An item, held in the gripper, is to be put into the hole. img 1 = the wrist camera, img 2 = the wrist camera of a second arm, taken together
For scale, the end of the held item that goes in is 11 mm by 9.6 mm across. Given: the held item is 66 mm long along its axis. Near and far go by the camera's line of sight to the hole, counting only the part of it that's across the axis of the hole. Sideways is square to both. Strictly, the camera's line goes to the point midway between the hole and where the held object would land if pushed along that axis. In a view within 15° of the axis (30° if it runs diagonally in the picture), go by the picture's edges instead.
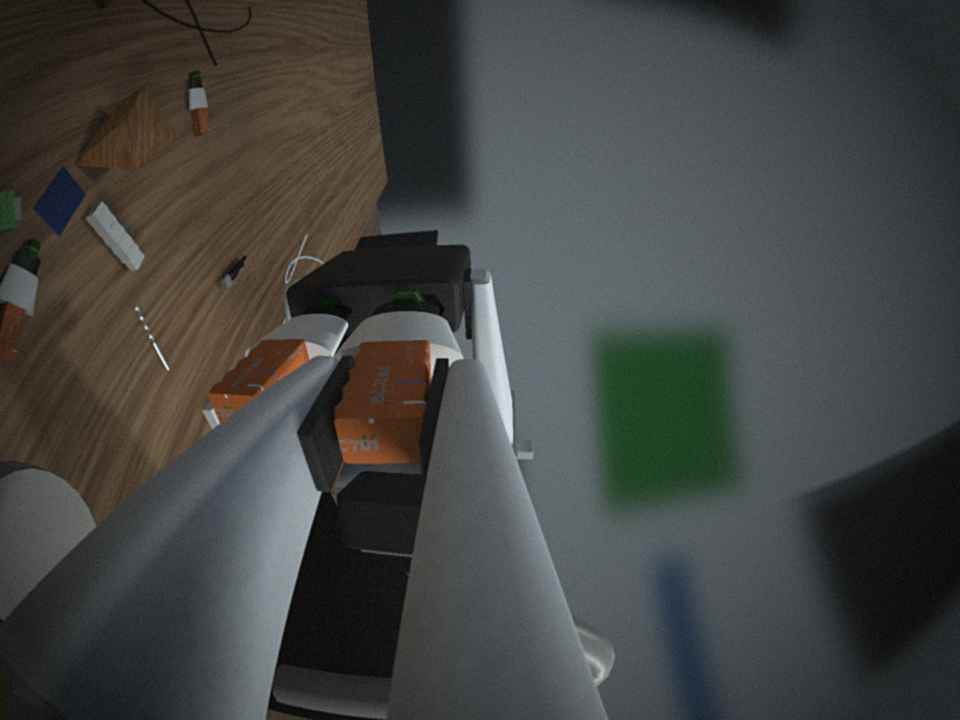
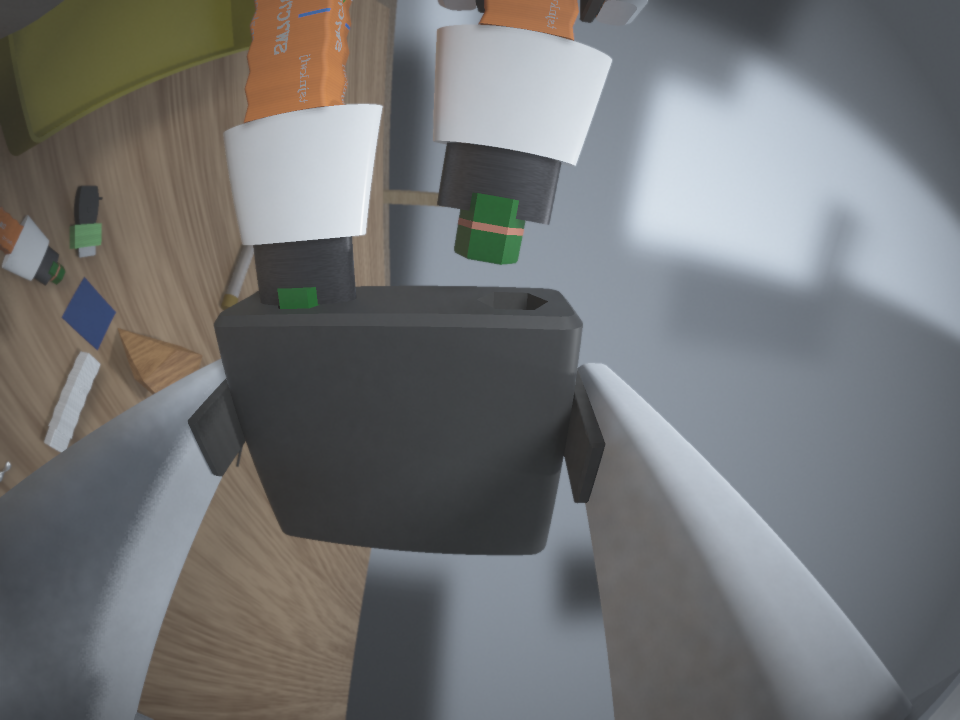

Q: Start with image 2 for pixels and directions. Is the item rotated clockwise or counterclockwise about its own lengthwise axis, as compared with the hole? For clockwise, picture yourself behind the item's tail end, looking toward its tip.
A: Clockwise

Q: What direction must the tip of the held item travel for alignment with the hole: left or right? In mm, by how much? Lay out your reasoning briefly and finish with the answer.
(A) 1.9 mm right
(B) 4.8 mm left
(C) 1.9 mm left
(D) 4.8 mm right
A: Tip at (485,257), hole at (512,300)
Gap along the axis ≈ 6.0 mm
Pushed straight in, it lands at (484,292)
Its miss has a component of 28.5 px left
Scale that way ≈ 5.96 px/mm
Offset = 28.5 / 5.96 = 4.8 mm
Answer: D

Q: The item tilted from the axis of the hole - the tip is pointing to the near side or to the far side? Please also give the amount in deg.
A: 1 deg to the near side

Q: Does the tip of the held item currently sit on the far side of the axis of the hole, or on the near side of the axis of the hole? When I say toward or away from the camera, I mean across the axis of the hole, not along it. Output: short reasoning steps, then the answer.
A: Image 2: tip at (485,257), hole at (512,300)
Image 1: tip at (408,302), hole at (427,309)
Let g be the gap along the axis, d the offset away from image 2's camera, and s the offset to the right in image 2
s ≈ -4.8 mm
In image 2 it looks 7.0 mm out along the axis: 0.96 g + 0.27 d + 0.01 s = 7.0
In image 1 it looks 0.6 mm out along the axis: 0.4 g - 0.82 d - 0.4 s = 0.6
Solving: g = 6.1 mm, d = 4.6 mm
Answer: Far side

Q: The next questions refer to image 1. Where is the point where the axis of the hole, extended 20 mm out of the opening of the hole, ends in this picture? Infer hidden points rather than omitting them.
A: (415,335)

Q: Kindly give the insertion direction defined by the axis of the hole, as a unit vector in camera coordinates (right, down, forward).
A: [0.05, -0.48, 0.87]

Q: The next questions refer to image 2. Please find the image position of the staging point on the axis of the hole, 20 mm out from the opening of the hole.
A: (517,175)

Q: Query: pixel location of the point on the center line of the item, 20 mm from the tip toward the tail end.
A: (505,142)

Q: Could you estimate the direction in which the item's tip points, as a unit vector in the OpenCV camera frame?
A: [-0.17, 0.90, 0.40]

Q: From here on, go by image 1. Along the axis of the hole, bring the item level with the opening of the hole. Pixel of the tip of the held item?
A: (412,295)

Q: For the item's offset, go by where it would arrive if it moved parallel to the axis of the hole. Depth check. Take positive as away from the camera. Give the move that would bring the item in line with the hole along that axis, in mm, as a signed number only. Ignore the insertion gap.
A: +1.7
